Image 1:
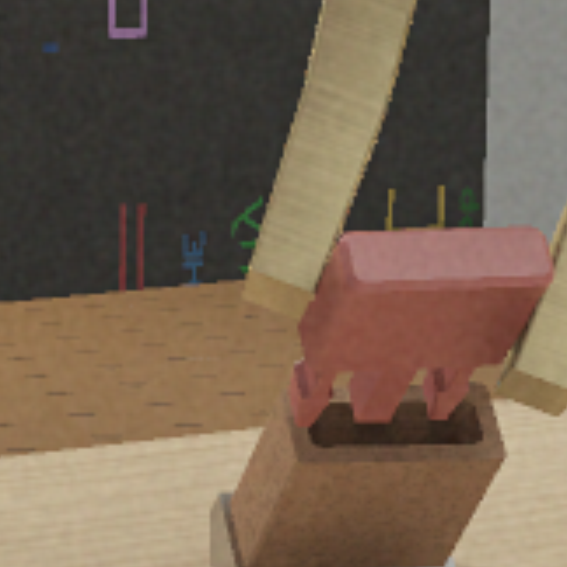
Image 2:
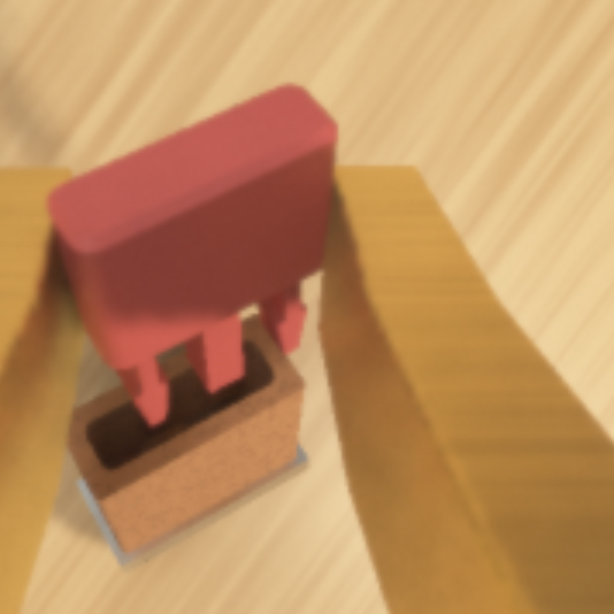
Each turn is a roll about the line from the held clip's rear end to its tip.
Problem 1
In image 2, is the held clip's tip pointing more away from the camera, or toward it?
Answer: Away
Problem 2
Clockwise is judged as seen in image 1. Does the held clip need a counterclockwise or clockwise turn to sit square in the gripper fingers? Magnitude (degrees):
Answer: Clockwise, 28.9°
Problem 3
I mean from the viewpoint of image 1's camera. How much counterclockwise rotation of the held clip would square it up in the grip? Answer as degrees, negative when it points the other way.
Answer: -28.9
